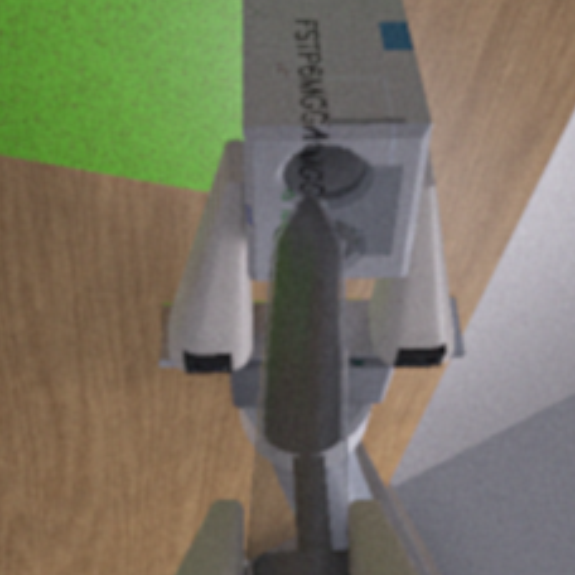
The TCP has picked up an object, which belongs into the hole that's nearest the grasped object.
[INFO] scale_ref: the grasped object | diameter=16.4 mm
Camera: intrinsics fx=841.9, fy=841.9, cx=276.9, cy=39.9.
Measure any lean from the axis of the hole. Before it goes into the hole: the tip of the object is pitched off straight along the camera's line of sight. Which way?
Away from the lens

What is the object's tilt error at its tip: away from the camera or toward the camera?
The tip is off by 7° away from the camera.

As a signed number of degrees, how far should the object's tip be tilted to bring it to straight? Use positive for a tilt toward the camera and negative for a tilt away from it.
+7°

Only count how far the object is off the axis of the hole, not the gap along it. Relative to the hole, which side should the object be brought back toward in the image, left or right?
Right

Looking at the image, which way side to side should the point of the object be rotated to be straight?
Left

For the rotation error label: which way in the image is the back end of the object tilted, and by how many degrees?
Left, 4°

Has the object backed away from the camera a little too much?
Yes

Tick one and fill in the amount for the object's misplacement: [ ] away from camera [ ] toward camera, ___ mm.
Away from camera, 4 mm

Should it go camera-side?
Yes.
